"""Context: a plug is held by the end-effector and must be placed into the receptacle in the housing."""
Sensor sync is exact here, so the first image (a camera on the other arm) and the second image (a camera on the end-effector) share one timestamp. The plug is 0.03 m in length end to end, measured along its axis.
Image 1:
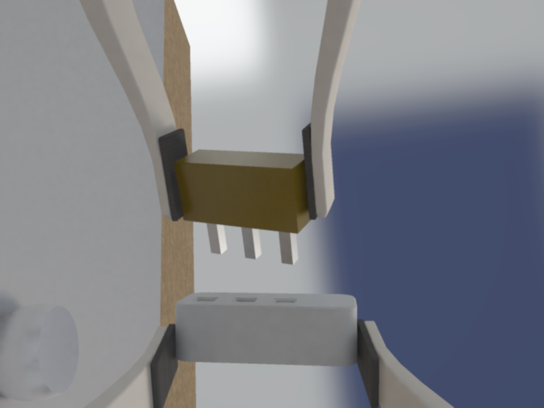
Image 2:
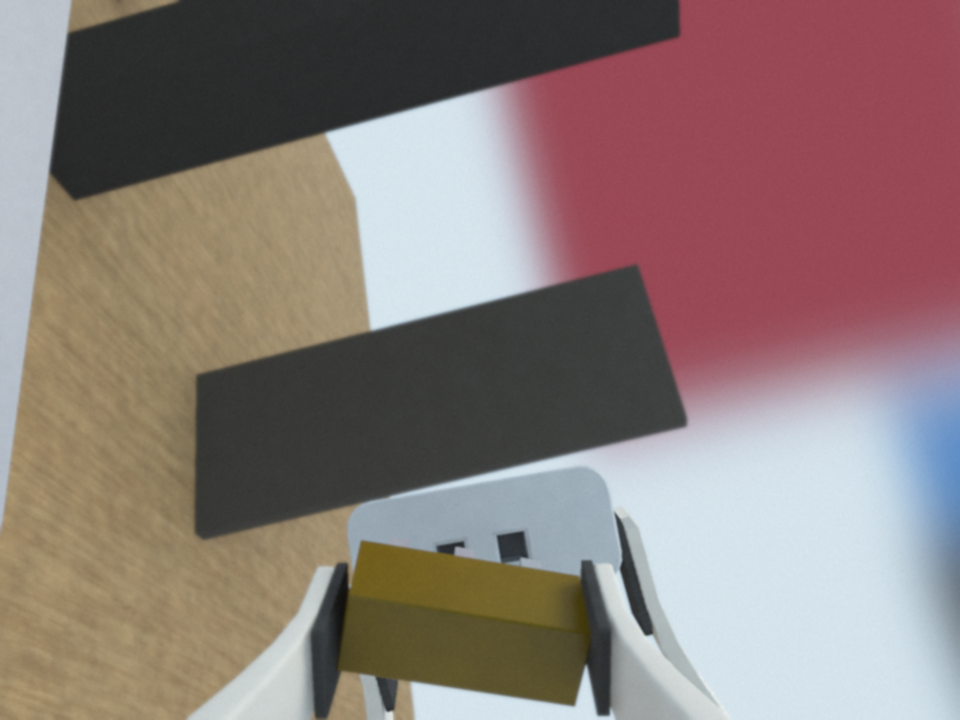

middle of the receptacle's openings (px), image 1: (244, 299)
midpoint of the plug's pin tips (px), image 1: (253, 255)
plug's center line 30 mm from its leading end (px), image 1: (241, 159)
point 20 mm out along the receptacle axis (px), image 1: (244, 232)
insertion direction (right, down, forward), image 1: [0.00, 1.00, -0.01]
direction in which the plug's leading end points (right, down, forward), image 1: [0.10, 0.93, 0.37]
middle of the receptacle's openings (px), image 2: (452, 557)
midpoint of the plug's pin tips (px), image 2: (463, 557)
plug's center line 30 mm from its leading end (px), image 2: (464, 651)
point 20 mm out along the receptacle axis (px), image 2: (448, 567)
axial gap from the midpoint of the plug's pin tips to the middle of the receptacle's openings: 13 mm
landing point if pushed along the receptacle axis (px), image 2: (464, 552)
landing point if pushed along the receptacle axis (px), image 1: (253, 299)
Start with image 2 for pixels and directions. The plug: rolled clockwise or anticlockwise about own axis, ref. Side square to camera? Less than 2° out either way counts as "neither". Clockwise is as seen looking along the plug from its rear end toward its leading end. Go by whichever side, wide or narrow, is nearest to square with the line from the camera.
clockwise
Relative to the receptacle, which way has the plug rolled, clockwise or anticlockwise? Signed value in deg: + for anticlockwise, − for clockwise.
-20.2
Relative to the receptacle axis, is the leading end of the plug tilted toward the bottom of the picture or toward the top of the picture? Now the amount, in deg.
up, 22.9°
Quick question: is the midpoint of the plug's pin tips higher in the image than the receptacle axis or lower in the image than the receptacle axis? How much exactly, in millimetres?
higher, 1 mm
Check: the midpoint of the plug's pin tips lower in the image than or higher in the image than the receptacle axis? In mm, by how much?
higher, 1 mm
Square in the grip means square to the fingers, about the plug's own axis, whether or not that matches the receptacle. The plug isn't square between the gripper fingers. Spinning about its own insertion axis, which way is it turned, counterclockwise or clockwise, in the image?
clockwise
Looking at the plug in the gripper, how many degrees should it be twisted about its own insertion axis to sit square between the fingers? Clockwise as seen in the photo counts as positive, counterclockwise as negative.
-11.6°
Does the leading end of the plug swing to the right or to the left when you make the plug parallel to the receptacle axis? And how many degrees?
right, 1.1°
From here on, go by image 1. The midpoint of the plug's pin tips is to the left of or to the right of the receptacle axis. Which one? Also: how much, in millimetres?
right, 3 mm
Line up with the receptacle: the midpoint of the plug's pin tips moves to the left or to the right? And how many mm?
left, 3 mm
